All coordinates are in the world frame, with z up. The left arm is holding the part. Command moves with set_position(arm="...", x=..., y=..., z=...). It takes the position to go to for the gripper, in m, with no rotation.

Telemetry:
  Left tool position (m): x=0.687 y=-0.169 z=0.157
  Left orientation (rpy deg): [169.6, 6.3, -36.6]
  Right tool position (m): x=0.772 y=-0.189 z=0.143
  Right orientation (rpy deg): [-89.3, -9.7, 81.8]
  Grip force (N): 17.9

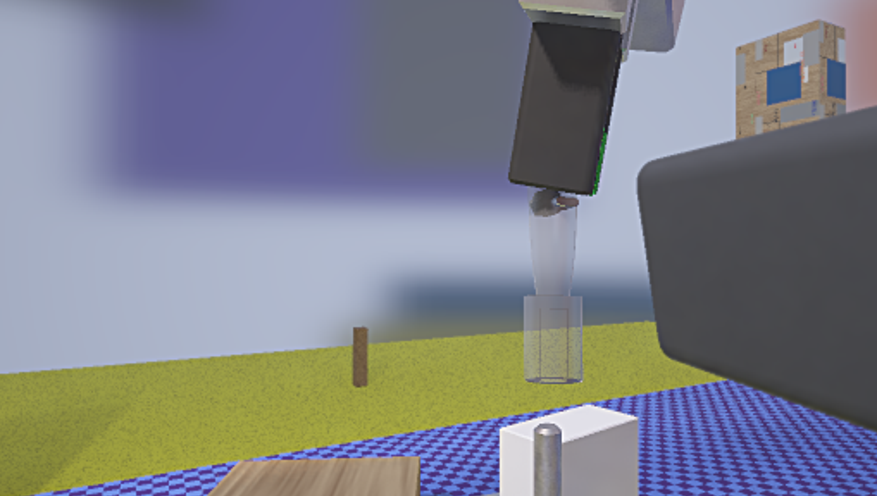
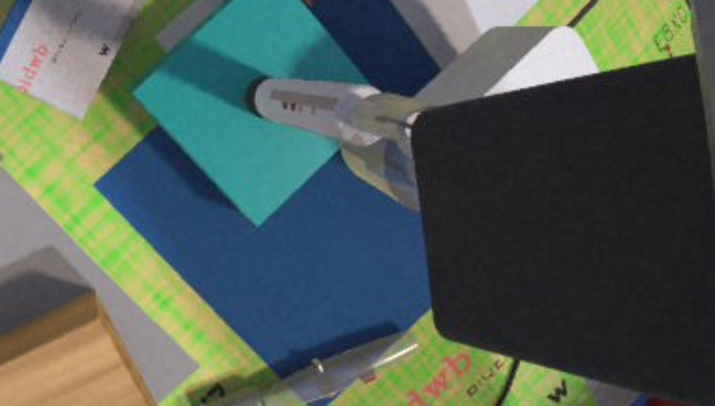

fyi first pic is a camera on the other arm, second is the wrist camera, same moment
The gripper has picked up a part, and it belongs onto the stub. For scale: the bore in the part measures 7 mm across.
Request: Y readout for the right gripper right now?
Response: -0.189

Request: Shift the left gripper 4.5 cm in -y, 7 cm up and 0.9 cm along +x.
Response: set_position(arm="left", x=0.696, y=-0.214, z=0.227)
